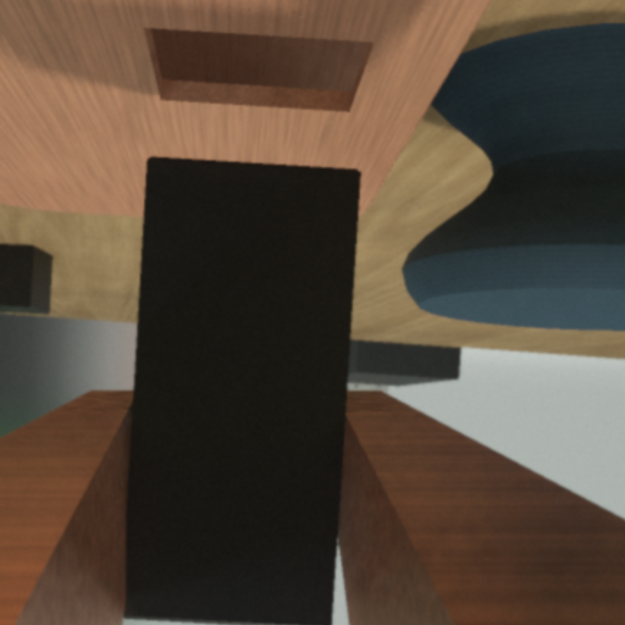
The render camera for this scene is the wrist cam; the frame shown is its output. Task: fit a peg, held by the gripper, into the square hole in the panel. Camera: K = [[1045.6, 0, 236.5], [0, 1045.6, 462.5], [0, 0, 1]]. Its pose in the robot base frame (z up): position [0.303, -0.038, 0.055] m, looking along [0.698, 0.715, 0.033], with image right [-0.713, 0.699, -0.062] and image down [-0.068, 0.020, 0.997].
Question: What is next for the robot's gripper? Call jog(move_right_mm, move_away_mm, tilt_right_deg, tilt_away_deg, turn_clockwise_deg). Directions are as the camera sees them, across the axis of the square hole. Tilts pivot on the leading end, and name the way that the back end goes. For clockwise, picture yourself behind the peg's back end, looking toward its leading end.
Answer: jog(-0.3, 0.0, 0, 0, 0)
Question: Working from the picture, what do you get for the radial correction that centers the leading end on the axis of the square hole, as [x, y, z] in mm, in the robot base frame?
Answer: [0.2, -0.2, 0.0]
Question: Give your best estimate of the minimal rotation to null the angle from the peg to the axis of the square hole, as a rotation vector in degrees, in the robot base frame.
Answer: [0, 0, 0]
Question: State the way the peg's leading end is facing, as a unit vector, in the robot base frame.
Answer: [0.00, 0.00, -1.00]
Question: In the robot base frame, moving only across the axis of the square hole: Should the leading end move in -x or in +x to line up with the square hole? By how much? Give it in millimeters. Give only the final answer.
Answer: +x, 0.2 mm
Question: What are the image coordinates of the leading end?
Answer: (252, 186)
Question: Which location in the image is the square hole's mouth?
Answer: (256, 74)
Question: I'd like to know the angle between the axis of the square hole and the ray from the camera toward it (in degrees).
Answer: 71°
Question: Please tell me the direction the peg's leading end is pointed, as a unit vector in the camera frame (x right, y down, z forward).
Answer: [0.06, -1.00, -0.03]
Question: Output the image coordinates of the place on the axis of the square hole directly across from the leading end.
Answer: (249, 186)
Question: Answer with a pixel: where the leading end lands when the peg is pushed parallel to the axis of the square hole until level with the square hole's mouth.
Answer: (259, 74)
